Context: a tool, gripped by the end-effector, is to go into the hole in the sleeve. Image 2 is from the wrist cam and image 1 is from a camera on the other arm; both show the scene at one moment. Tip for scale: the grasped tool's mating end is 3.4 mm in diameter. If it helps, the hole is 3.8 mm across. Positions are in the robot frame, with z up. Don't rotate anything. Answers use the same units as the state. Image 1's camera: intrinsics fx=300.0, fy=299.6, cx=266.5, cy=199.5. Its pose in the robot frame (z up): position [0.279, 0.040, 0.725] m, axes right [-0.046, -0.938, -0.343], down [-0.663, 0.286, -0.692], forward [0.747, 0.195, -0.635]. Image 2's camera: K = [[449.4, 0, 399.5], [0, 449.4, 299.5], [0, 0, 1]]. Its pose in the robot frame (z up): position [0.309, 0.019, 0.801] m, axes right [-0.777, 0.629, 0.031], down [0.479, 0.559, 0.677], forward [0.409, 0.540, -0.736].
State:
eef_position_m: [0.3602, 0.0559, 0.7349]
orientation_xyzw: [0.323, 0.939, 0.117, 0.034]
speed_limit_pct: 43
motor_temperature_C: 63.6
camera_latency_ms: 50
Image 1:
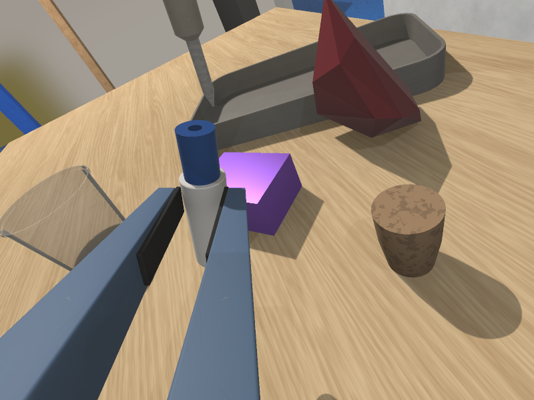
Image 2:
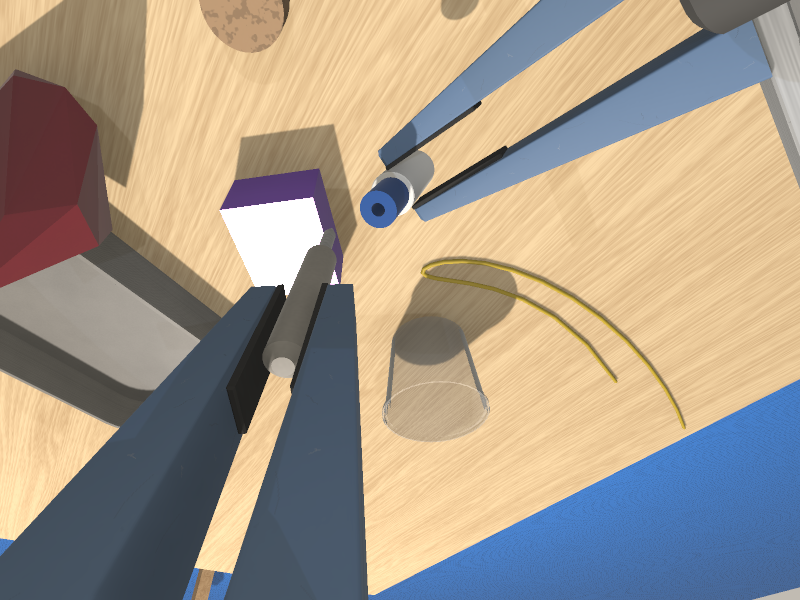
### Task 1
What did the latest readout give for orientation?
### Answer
[0.323, 0.939, 0.117, 0.034]

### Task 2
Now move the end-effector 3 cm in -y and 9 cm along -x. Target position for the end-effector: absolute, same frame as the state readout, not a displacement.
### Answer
[0.2702, 0.0259, 0.7349]
